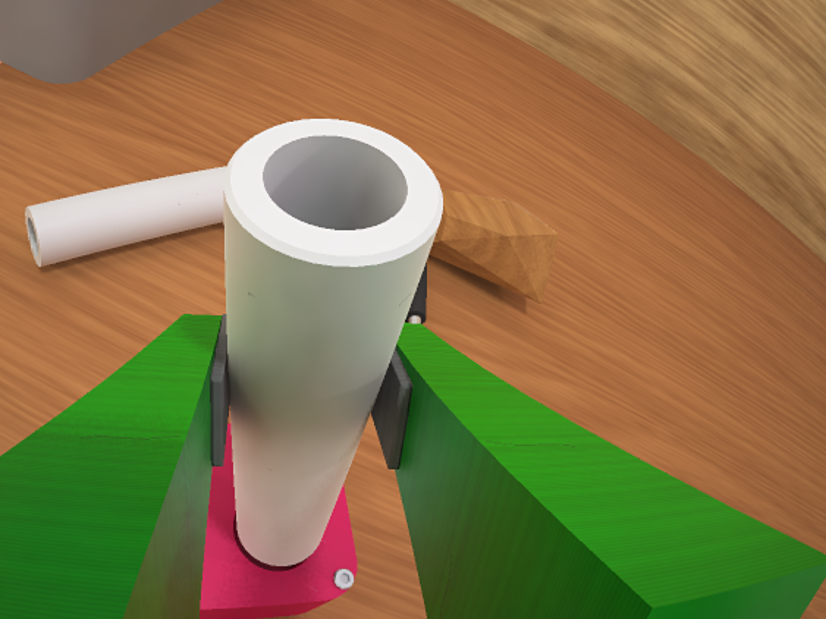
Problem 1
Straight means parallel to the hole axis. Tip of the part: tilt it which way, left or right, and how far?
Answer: 13° to the left
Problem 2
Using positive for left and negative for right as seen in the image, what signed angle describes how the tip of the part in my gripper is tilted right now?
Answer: -13°
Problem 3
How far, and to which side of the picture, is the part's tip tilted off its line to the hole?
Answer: 13° to the right
